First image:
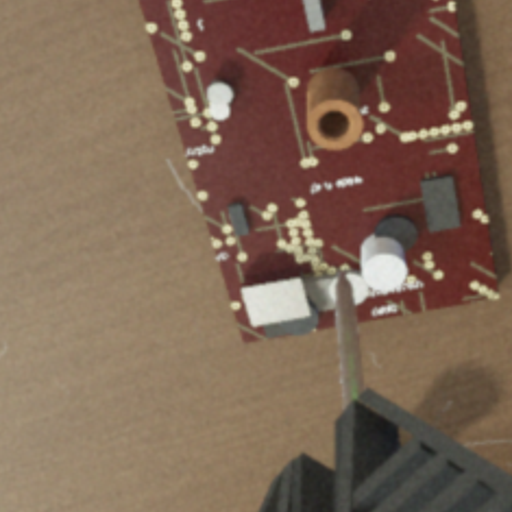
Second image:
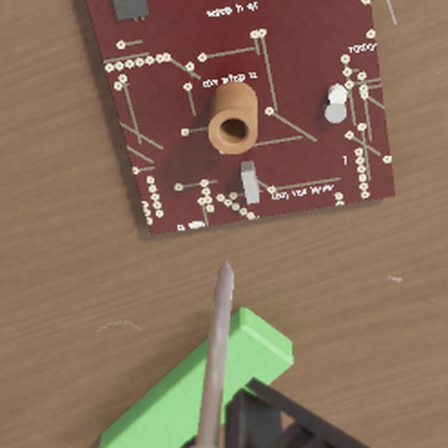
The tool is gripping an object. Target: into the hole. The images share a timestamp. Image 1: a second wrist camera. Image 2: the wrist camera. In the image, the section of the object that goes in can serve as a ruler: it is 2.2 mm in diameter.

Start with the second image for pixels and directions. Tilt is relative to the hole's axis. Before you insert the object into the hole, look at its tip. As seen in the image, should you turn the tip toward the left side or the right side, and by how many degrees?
The left side, 2 degrees
